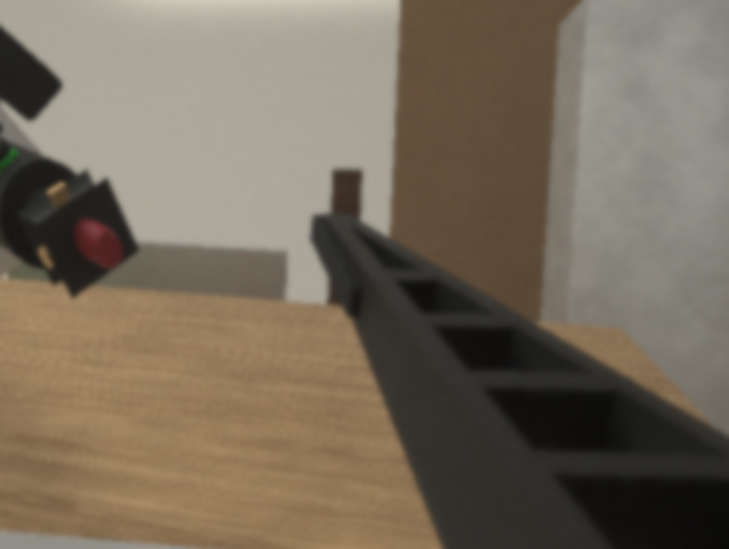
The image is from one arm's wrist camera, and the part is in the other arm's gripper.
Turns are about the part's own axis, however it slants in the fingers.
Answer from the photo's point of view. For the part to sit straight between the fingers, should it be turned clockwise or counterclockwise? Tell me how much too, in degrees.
15.6° counterclockwise
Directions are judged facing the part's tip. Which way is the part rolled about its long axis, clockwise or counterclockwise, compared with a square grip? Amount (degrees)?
15.6° clockwise
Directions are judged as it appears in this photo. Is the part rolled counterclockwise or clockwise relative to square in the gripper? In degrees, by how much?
15.6° clockwise
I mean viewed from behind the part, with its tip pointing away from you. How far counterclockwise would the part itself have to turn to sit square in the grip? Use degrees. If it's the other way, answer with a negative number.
-15.6
